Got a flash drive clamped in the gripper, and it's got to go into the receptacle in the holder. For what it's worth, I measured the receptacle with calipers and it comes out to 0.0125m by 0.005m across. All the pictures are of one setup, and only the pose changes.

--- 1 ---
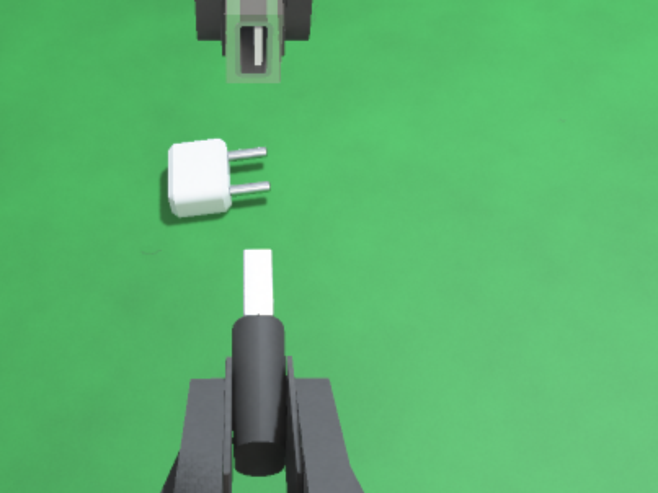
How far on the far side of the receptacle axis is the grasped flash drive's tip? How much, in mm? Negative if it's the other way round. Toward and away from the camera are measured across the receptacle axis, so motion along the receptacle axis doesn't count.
0.0

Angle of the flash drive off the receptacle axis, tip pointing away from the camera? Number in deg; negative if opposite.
0

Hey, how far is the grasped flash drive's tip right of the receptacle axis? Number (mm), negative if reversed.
0.0

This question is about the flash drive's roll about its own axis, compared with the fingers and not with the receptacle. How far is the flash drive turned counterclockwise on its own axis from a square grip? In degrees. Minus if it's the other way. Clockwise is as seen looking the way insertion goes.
0

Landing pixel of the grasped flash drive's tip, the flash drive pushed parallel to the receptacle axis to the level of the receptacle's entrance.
(253, 50)

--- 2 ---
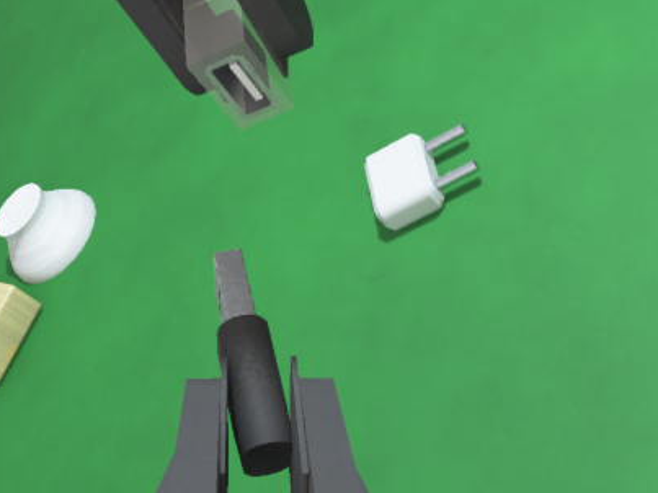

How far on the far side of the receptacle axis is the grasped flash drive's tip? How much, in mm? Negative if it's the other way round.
12.9

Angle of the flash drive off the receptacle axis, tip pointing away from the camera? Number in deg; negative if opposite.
-3

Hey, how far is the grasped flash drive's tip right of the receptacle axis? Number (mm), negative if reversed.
-5.0

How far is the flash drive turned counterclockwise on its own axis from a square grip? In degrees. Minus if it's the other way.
0

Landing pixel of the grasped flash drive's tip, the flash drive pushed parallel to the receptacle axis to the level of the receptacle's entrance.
(217, 141)

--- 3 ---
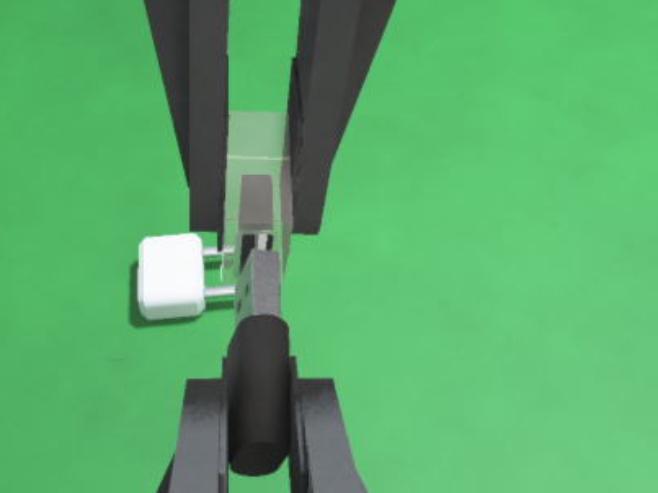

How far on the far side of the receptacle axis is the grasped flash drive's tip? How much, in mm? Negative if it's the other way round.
-2.2

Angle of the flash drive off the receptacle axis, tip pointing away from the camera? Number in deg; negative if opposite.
0

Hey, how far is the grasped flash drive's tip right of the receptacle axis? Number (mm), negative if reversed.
0.1

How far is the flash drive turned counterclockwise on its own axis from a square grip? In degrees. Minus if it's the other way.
-14

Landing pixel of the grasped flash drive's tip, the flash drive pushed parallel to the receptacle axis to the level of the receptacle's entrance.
(256, 248)

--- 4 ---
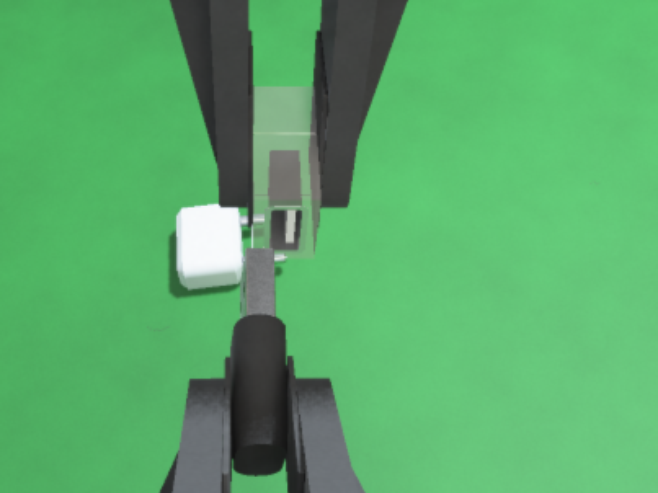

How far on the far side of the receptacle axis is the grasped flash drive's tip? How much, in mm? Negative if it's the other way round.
-1.8

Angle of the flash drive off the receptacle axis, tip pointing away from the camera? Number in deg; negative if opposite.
0

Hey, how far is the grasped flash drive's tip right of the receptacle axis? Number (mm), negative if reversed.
-4.8

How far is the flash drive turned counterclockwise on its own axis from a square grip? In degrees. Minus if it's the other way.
-4

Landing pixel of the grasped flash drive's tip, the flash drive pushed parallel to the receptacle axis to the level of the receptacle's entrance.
(256, 225)

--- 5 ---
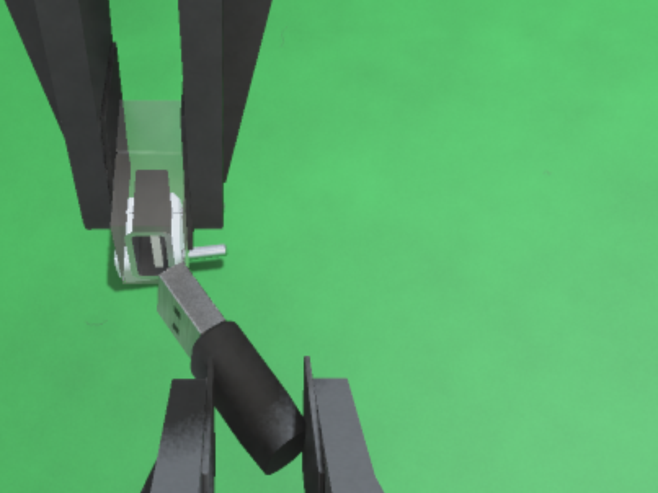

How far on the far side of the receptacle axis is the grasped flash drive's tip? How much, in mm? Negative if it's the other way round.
2.6

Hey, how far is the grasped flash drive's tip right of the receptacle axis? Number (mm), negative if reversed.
3.0

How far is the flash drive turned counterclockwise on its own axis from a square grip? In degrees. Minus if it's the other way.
-7

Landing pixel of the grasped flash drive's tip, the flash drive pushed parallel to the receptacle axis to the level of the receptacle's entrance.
(170, 265)

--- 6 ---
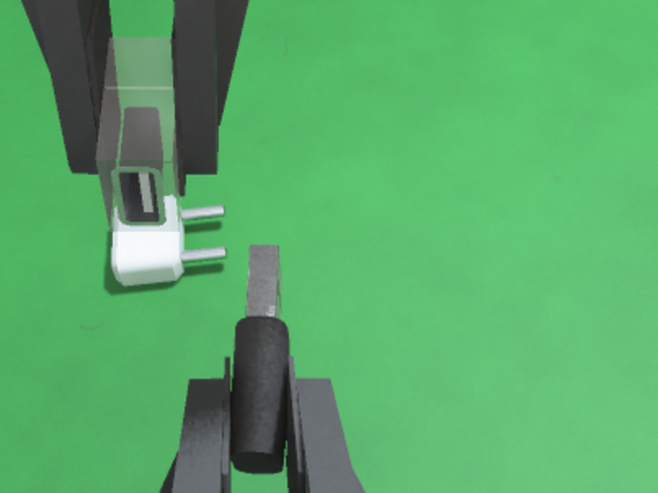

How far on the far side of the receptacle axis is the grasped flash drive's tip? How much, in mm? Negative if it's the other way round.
13.5

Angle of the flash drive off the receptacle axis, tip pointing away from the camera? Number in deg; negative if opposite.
-7

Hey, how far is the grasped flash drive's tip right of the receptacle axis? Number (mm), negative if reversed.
19.5

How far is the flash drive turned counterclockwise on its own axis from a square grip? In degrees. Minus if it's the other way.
5

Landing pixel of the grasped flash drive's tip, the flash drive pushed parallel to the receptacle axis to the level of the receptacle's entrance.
(266, 251)

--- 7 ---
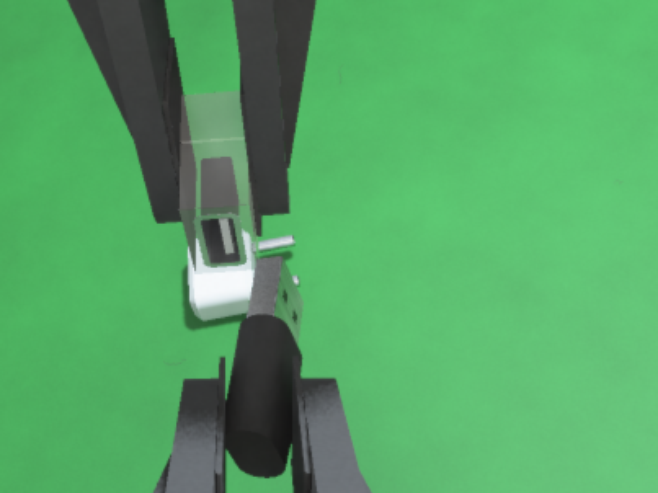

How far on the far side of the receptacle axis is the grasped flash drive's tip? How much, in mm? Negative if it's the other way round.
7.6

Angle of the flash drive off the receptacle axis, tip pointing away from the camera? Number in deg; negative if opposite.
7

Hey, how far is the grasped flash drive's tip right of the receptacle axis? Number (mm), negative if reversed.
9.3

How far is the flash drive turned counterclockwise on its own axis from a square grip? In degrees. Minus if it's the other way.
19

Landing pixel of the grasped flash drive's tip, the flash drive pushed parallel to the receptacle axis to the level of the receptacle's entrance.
(279, 265)

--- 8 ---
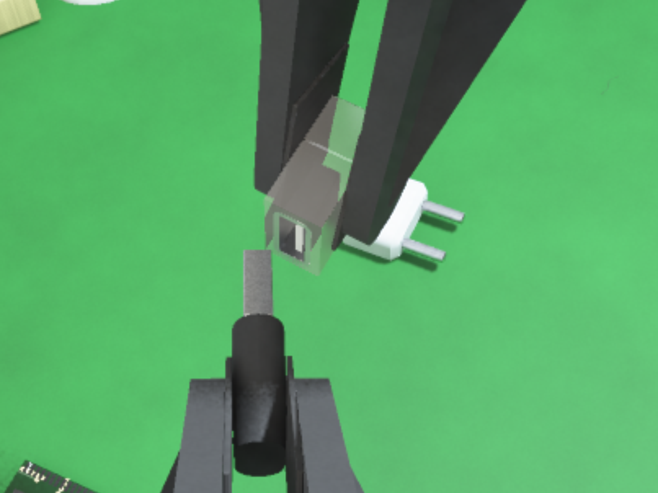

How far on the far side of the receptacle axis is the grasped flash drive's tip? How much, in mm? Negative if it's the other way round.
-4.0

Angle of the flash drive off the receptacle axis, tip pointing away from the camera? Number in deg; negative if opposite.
16

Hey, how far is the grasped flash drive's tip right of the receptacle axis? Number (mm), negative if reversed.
-2.2

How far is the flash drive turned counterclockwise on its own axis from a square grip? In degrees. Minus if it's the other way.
0

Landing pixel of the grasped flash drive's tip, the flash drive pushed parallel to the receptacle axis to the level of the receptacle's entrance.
(286, 223)
